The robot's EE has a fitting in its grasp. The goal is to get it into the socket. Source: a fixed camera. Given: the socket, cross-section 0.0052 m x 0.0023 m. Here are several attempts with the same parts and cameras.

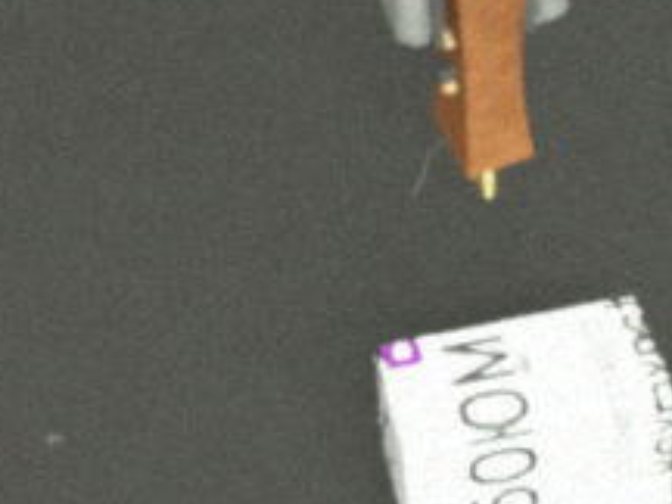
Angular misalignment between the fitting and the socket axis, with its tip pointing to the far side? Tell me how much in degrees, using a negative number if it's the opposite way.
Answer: 10.7
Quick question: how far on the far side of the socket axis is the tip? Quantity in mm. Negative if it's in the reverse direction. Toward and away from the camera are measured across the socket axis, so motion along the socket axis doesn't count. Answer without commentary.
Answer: 5
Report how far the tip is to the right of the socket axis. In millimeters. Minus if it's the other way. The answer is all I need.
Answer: -4
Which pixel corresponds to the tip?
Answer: [484, 184]

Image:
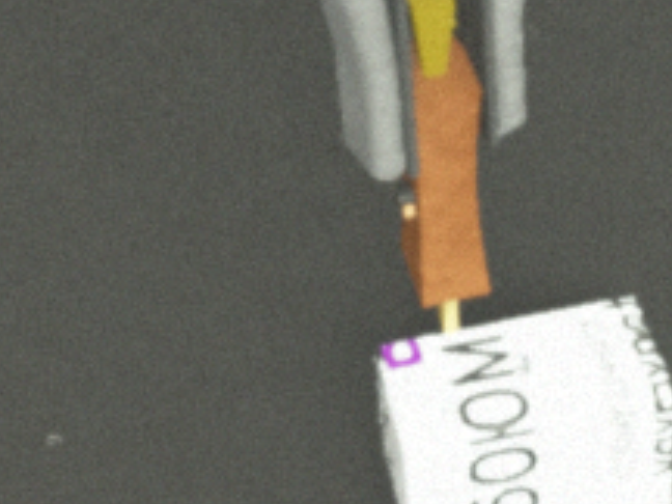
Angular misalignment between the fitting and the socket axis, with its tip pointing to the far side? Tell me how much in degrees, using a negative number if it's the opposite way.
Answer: 1.9
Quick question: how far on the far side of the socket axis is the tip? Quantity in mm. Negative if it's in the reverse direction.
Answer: -2
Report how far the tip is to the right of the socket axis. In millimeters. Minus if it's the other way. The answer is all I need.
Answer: -10
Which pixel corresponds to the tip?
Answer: [448, 323]

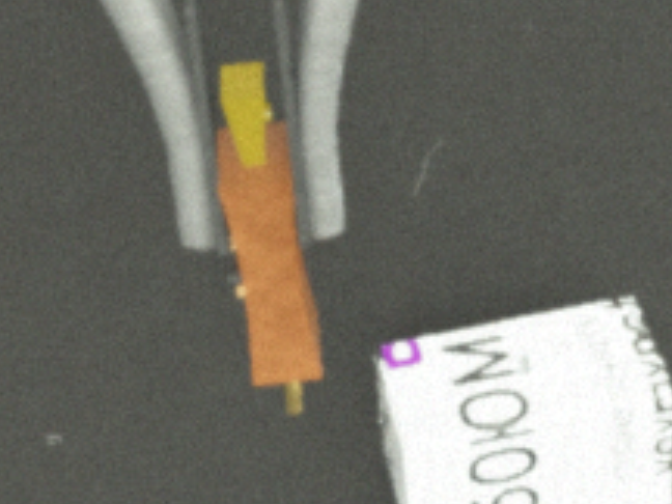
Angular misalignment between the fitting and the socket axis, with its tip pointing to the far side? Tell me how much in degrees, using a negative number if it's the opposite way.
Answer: 1.4
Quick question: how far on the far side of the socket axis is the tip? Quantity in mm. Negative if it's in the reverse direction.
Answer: -5
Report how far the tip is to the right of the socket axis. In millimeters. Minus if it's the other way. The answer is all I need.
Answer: -33
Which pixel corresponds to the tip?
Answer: [294, 402]
